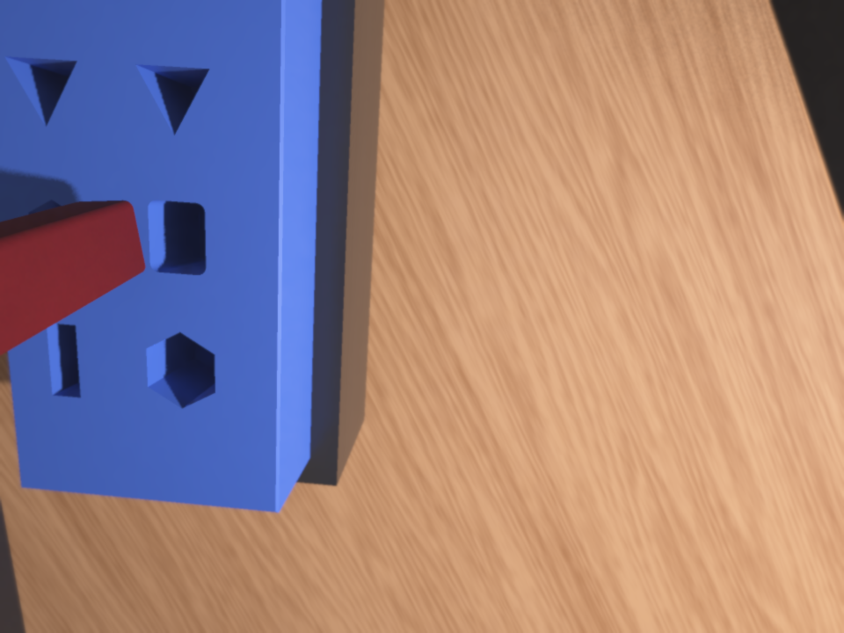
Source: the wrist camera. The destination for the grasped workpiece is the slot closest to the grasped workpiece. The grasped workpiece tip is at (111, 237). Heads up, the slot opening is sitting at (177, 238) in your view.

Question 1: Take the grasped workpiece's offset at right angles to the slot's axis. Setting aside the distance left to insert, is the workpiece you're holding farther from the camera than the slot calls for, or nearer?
Farther
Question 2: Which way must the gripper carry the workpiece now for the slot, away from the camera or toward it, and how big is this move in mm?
Toward the camera, 11 mm.
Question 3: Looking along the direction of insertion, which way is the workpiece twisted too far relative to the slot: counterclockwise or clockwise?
counterclockwise
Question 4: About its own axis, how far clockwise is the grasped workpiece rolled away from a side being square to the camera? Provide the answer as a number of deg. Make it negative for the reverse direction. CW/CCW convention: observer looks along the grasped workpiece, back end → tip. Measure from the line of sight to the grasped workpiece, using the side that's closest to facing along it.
20
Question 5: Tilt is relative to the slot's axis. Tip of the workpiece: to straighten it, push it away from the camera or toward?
Toward
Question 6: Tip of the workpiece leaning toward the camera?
No
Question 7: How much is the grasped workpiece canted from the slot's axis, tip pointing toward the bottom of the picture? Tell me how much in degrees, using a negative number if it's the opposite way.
-9
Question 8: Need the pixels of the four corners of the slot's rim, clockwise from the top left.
(147, 199), (205, 203), (206, 276), (150, 271)
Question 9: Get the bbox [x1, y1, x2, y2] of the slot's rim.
[147, 199, 206, 276]
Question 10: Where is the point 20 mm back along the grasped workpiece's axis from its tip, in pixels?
(59, 259)
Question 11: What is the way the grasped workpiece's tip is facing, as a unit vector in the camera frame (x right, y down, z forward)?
[-0.02, -0.34, 0.94]
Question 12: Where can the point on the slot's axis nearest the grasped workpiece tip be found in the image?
(157, 241)
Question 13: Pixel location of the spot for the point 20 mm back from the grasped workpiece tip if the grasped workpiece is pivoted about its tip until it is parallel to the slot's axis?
(47, 244)
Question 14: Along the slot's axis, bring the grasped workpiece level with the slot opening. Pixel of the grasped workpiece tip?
(134, 235)
